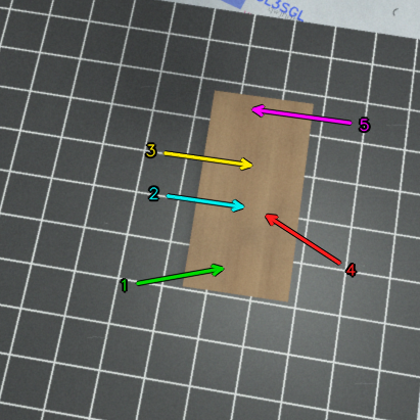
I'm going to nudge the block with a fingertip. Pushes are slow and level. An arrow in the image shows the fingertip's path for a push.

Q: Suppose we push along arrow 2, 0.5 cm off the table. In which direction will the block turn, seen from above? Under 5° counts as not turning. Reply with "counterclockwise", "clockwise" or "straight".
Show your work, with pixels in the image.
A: The push goes from (168, 196) to (241, 206).
In the image, it goes mostly right.
The center of mass is at (249, 202). Projected to the push's height, it's at (249, 208).
The push's line passes through the center of mass.
Pushing right, through the center of mass, slides it with almost no turn.
Answer: straight
